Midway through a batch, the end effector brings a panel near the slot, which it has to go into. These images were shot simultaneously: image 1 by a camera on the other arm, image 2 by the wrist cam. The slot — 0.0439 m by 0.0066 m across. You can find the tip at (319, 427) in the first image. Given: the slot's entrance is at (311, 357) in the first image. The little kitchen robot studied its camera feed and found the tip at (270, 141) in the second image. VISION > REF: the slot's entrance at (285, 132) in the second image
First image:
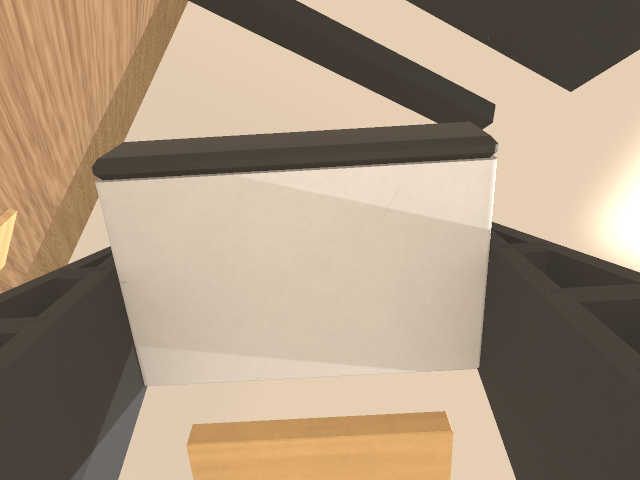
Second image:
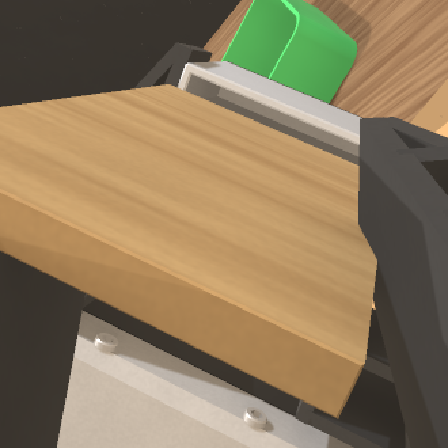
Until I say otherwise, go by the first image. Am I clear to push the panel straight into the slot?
Yes. It's lined up and straight, so slide it straight in.
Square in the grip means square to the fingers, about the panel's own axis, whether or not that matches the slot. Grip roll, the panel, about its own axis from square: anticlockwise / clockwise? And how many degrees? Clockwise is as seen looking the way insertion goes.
Clockwise, 26.2 degrees
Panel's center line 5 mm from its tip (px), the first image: (320, 450)
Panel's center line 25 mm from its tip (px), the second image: (238, 163)
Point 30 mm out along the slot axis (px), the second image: (253, 154)
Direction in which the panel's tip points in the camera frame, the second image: [0.24, -0.15, 0.96]
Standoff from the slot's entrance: 14 mm
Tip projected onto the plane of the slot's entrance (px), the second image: (283, 133)
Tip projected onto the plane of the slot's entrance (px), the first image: (313, 357)
